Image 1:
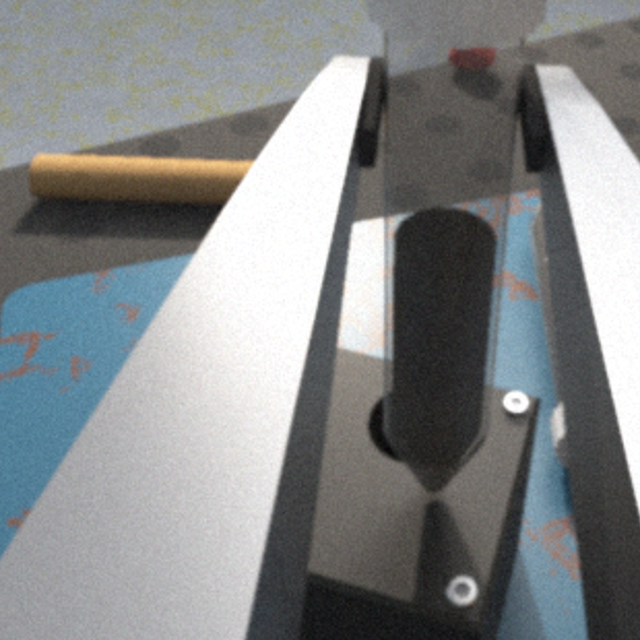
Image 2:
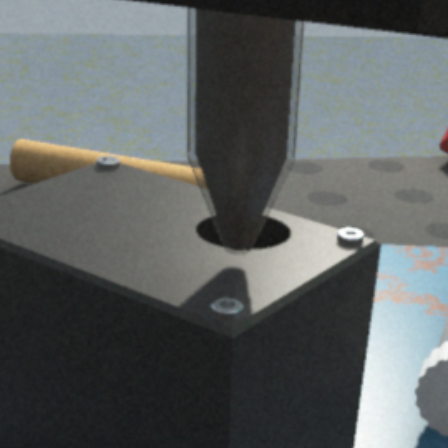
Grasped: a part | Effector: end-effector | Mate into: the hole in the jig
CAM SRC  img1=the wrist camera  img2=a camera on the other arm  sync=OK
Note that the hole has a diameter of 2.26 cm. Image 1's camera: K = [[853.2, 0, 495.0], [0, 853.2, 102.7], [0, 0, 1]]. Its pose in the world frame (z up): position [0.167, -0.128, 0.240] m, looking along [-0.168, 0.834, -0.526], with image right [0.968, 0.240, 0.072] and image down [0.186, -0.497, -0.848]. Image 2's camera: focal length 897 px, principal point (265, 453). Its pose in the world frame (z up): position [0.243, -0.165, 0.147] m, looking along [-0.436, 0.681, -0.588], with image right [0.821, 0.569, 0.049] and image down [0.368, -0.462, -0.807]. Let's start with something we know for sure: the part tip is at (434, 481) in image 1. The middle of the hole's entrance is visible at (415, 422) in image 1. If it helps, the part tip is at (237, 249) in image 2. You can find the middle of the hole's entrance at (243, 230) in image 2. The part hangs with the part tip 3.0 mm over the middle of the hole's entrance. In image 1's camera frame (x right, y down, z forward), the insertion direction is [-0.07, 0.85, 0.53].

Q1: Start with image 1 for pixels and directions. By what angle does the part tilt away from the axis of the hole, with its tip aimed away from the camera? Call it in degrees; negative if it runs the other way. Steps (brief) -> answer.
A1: If it were straight, the part would be seen about 34° from end-on
It's seen about 36° from end-on
Its back end leans 36 - 34 = 2° away from the camera, so its tip points toward the camera
=> -2

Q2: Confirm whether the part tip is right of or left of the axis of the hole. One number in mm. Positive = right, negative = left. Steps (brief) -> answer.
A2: Tip at (434, 481), hole at (415, 422)
Gap along the axis ≈ 3.0 mm
Pushed straight in, it lands at (433, 490)
Its miss has a component of 21.6 px right
Scale that way ≈ 4.33 px/mm
Offset = 21.6 / 4.33 = 5.0 mm
=> 5.0

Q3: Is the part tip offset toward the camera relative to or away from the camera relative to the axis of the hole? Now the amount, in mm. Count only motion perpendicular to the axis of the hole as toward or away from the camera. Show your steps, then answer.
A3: Image 1: tip at (434, 481), hole at (415, 422)
Image 2: tip at (237, 249), hole at (243, 230)
Let g be the gap along the axis, d the offset away from image 1's camera, and s the offset to the right in image 1
s ≈ 5.0 mm
In image 1 it looks -12.3 mm out along the axis: 0.61 g + 0.79 d - 0.01 s = -12.3
In image 2 it looks -4.1 mm out along the axis: 0.93 g + 0.36 d - 0.12 s = -4.1
Solving: g = 3.2 mm, d = -18.0 mm
=> toward, 18.0 mm
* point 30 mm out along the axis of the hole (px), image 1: (418, 334)
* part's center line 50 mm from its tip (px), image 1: (441, 316)
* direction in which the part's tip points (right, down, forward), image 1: [-0.07, 0.86, 0.51]
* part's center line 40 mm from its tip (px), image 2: (244, 51)
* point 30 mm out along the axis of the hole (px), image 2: (248, 97)
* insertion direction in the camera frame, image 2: [-0.05, 0.81, 0.59]
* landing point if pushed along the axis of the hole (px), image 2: (237, 263)
